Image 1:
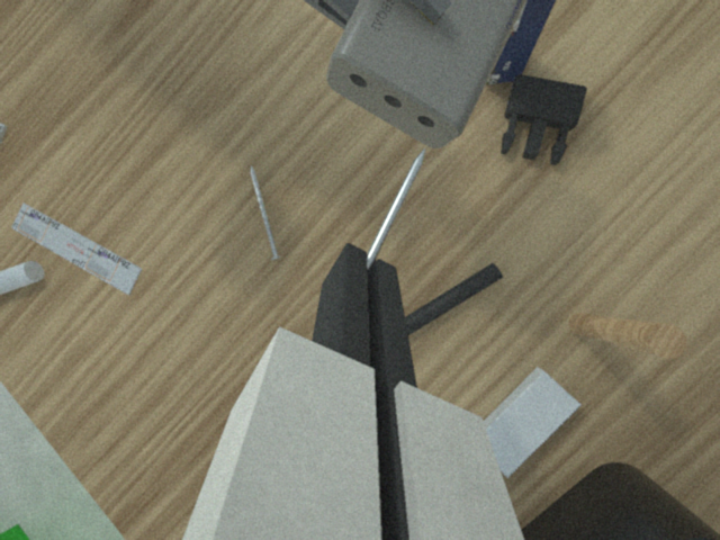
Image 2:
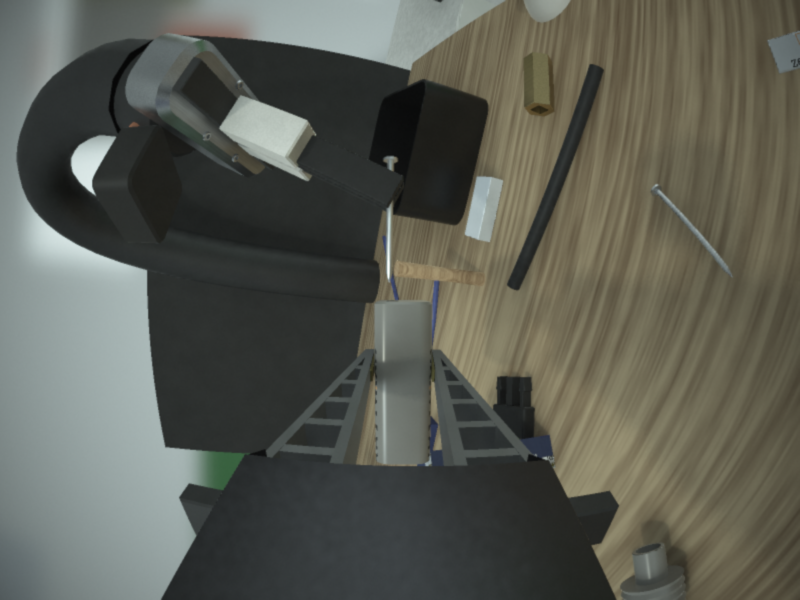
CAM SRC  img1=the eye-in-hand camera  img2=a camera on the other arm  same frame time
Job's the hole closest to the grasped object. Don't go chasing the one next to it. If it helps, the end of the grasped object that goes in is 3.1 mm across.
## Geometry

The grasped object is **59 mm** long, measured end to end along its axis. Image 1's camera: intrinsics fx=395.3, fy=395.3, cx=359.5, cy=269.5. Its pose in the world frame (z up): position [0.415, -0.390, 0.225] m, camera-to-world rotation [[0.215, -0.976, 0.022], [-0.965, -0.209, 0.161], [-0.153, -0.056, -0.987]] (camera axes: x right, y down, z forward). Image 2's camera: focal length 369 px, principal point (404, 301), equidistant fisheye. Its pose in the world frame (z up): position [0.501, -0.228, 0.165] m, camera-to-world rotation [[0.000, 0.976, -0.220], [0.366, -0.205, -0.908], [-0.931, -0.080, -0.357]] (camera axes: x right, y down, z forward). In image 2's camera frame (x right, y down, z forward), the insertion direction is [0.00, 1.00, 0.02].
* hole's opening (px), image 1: (426, 121)
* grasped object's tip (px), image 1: (424, 149)
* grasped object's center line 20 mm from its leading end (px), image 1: (394, 210)
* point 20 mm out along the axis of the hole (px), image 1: (396, 182)
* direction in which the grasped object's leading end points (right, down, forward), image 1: [0.44, -0.89, 0.07]
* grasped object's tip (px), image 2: (389, 282)
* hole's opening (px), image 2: (393, 300)
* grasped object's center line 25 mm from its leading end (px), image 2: (389, 228)
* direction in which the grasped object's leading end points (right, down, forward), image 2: [-0.01, 1.00, 0.03]
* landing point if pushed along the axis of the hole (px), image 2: (389, 300)
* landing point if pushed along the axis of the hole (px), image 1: (437, 124)
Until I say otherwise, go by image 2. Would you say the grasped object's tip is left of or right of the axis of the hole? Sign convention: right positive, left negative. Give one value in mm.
-2.1
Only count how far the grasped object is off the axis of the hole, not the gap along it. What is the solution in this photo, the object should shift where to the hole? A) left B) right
B
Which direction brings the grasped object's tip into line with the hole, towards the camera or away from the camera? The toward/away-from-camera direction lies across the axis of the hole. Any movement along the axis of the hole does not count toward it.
towards
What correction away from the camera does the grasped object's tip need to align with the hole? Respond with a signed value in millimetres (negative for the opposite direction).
-2.9
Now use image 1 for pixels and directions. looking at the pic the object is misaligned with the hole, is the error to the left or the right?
to the right
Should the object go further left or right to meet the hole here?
left
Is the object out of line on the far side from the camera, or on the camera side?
On the camera side, 1.6 mm.
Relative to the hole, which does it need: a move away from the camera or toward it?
away
